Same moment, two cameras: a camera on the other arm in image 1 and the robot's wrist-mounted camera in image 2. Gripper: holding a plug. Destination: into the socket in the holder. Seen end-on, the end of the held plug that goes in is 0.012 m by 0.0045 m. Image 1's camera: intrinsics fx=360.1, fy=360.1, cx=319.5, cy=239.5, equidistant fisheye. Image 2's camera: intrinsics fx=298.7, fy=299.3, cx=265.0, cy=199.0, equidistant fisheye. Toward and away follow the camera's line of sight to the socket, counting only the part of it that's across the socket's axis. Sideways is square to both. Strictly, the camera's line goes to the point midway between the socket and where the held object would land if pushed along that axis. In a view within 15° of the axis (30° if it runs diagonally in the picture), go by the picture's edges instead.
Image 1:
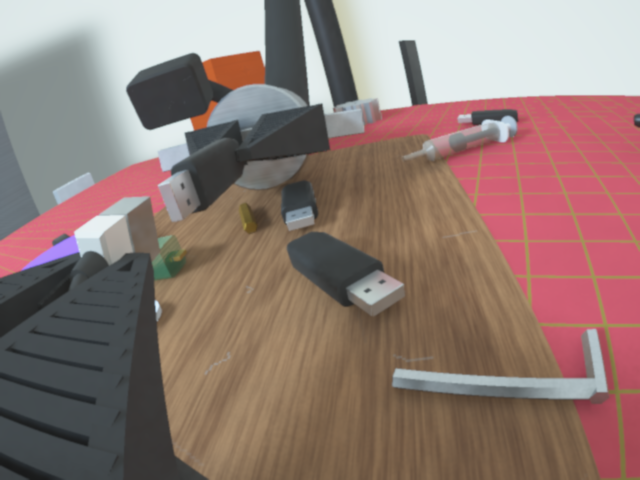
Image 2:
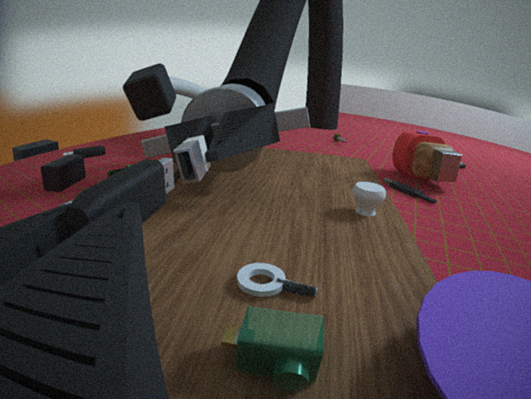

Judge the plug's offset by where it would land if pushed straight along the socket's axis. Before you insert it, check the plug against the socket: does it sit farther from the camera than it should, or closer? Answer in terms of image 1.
Closer
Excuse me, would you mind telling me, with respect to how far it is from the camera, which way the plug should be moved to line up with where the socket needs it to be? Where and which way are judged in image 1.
Farther from the camera
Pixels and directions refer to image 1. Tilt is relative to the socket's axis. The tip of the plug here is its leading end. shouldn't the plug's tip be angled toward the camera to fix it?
yes
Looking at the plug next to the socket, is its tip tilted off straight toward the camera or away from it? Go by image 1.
Its tip is tilted off away from the camera.
